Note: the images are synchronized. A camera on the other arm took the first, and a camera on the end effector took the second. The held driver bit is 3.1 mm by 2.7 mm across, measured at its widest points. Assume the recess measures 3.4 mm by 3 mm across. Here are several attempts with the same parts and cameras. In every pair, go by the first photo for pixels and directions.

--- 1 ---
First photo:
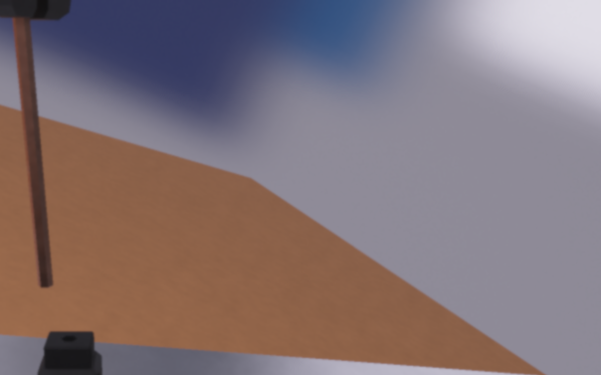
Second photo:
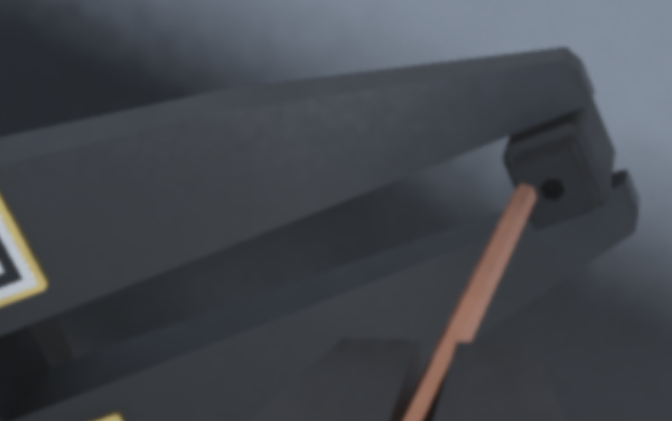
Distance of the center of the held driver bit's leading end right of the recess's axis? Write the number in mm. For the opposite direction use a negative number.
-4.2
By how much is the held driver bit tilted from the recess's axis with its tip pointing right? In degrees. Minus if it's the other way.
2
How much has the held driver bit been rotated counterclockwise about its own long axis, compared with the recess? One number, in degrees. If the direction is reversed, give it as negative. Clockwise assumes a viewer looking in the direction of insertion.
-3
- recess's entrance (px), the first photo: (69, 338)

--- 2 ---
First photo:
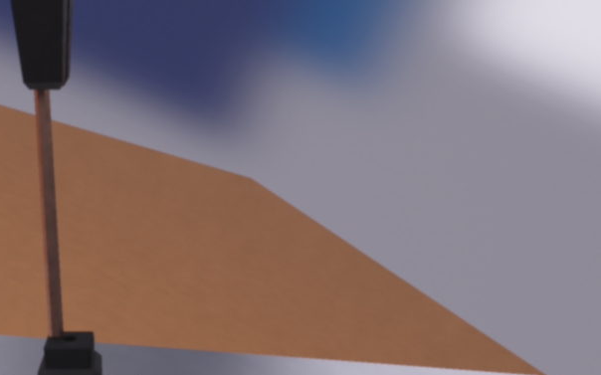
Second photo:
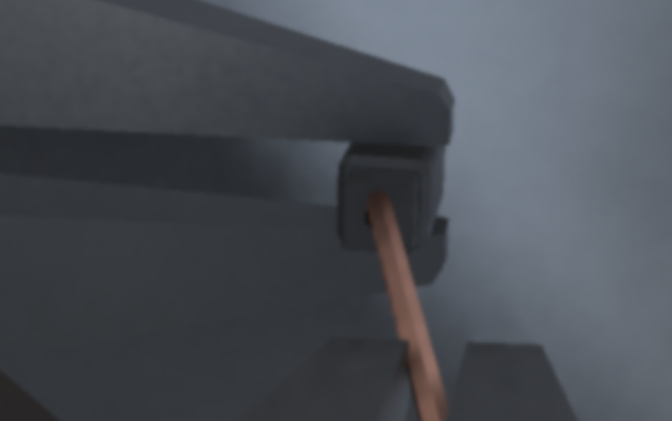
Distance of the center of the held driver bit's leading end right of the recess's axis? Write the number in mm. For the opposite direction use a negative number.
-2.6
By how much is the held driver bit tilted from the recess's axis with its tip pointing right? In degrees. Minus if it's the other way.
1
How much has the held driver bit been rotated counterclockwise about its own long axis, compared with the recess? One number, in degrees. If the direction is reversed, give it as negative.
2
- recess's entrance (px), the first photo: (69, 338)

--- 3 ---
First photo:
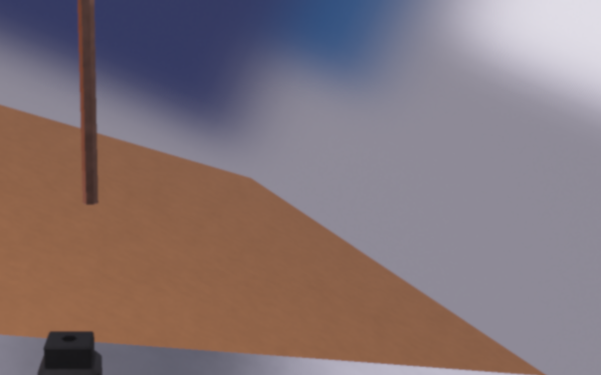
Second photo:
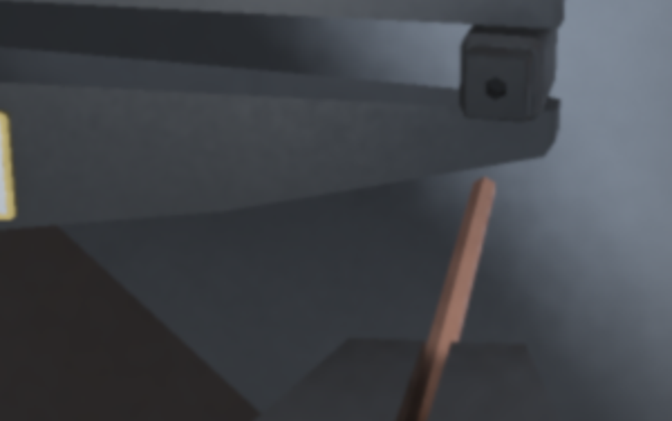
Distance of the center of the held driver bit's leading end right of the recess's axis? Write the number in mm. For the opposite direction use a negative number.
5.2
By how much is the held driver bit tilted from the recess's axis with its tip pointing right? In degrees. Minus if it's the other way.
0
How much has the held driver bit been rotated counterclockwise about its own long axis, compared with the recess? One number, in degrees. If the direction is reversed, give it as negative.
1
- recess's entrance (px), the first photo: (69, 338)

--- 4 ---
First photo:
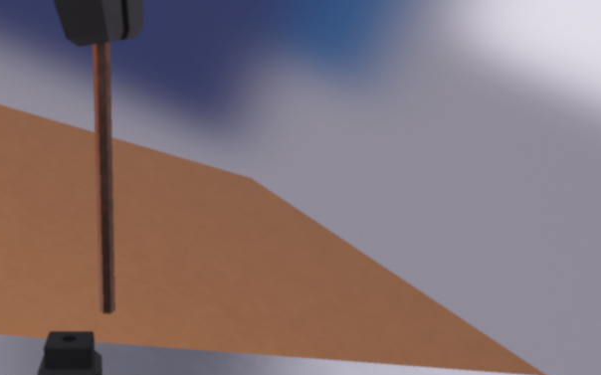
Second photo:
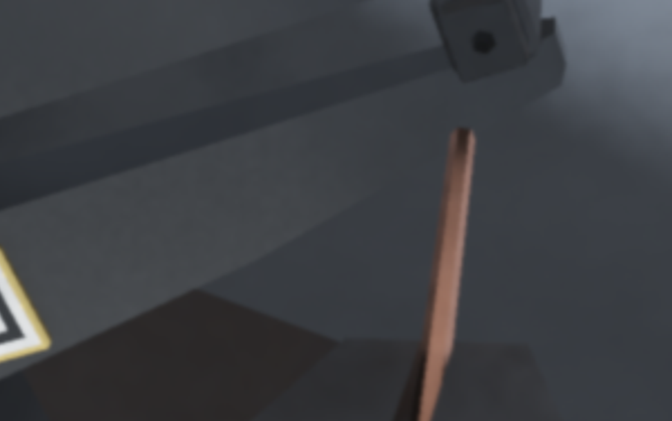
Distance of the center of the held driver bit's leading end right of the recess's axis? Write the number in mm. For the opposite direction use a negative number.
7.8
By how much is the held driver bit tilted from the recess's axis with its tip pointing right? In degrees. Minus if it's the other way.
0
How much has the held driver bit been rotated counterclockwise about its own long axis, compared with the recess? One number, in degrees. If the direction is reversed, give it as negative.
1
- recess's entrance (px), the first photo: (69, 338)

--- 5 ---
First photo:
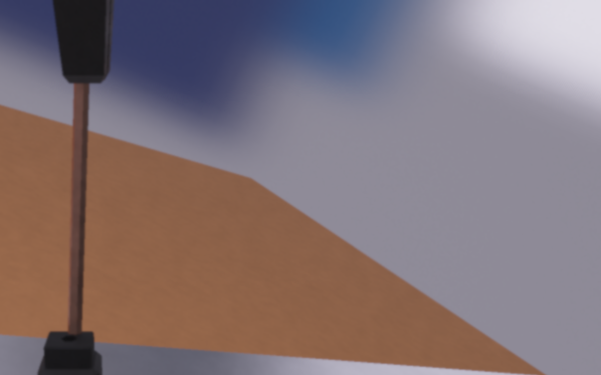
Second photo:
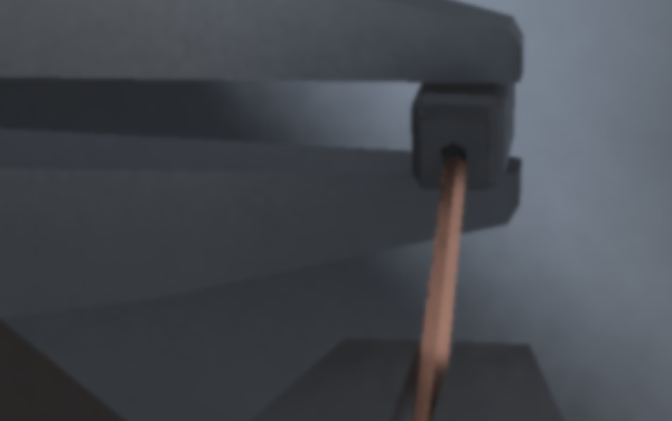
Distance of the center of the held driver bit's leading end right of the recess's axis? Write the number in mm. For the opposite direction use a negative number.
1.1
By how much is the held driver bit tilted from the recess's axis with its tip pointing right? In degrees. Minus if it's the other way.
-4
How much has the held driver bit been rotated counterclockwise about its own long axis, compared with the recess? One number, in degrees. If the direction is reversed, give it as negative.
-11
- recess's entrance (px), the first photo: (69, 338)
